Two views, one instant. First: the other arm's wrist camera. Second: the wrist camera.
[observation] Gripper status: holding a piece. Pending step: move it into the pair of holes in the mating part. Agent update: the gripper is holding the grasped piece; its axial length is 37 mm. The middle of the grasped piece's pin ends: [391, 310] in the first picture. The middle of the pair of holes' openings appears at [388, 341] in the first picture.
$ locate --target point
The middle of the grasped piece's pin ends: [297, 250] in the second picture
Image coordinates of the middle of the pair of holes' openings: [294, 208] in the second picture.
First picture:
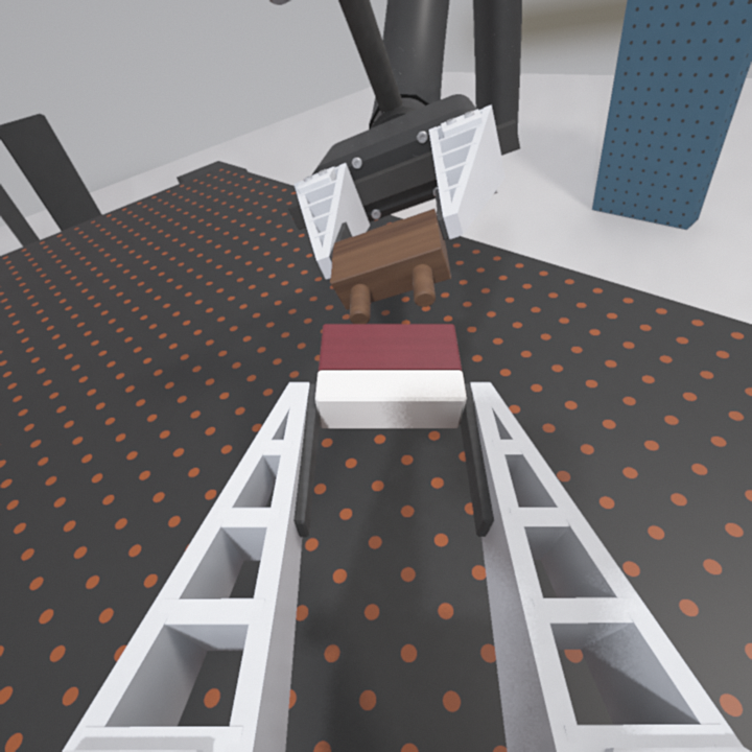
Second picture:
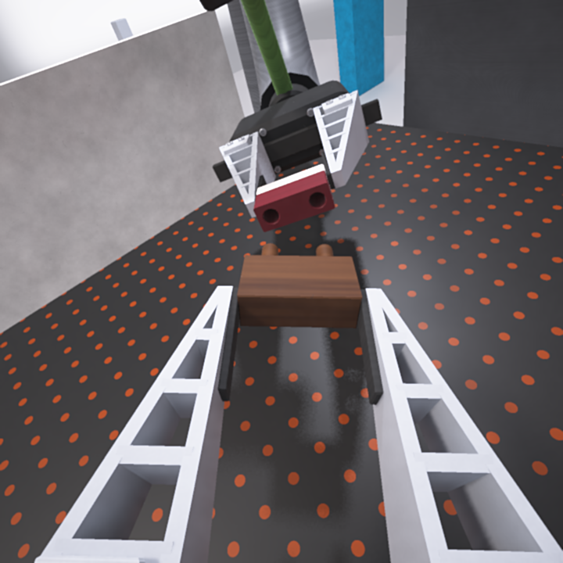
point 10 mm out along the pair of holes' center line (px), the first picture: [387, 315]
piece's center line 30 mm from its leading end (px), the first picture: [389, 252]
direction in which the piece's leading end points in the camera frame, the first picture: [0.00, 0.77, -0.64]
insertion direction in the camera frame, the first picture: [0.00, 0.77, -0.64]
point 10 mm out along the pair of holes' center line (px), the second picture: [294, 219]
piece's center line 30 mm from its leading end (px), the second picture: [298, 298]
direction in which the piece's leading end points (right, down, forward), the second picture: [0.02, -0.60, 0.80]
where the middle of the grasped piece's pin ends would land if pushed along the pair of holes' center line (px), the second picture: [296, 225]
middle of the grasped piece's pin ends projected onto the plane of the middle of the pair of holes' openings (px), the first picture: [393, 361]

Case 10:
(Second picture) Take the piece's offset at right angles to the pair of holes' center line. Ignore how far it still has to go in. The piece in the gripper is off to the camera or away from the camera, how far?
Away from the camera, 8.1 mm.

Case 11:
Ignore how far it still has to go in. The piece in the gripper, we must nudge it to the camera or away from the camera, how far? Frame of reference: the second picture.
To the camera, 8.1 mm.

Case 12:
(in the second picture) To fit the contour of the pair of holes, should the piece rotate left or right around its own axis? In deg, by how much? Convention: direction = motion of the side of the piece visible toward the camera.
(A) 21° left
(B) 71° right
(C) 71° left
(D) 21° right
A

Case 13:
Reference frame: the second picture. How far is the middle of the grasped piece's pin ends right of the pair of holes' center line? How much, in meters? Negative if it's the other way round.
+0.0010

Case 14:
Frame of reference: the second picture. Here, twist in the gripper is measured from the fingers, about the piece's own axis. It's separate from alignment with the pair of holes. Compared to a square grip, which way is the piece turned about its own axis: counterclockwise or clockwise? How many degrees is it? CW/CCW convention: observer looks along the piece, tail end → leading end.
0°

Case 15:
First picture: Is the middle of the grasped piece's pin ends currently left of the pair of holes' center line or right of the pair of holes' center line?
right

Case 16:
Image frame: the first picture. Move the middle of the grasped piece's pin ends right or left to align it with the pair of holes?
left
